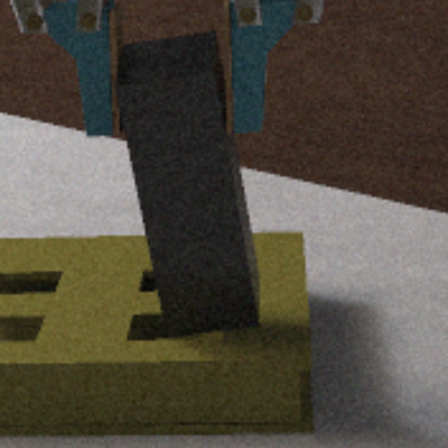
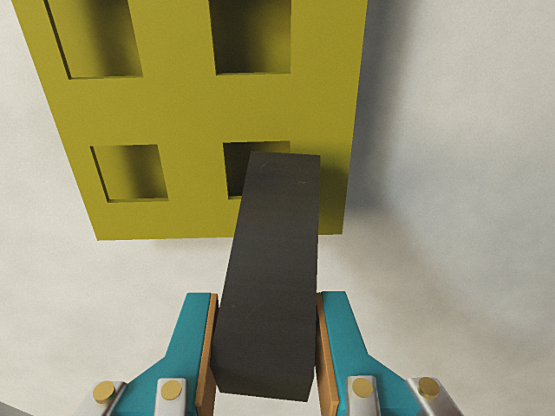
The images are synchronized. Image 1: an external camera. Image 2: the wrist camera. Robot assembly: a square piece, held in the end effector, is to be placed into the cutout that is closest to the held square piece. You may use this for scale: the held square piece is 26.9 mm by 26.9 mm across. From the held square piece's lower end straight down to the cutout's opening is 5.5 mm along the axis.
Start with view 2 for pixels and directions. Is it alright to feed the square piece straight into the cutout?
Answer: Not yet. Swing the square piece's tail end 7.2 degrees to the right and 16.4 degrees nearer to the camera, pivoting on its tip. Move the square piece 11.2 mm to the left. Then guide it straight in.
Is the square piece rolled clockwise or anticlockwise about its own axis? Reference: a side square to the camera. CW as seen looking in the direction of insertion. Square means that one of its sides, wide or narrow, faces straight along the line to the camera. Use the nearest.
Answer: anticlockwise
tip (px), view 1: (214, 307)
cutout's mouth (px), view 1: (176, 326)
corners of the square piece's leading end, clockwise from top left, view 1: (170, 288), (259, 277), (259, 326), (166, 337)
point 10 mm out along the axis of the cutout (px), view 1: (175, 293)
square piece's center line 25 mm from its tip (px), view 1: (199, 233)
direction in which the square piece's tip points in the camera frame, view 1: [0.21, 0.86, 0.46]
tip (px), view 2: (284, 177)
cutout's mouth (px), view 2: (257, 171)
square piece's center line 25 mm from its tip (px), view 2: (279, 225)
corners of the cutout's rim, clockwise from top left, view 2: (222, 142), (290, 140), (289, 198), (228, 199)
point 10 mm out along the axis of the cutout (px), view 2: (257, 183)
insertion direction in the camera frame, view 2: [-0.01, -0.56, 0.83]
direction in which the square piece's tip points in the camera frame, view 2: [0.10, -0.77, 0.63]
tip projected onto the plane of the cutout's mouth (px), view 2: (284, 170)
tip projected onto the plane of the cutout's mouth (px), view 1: (214, 325)
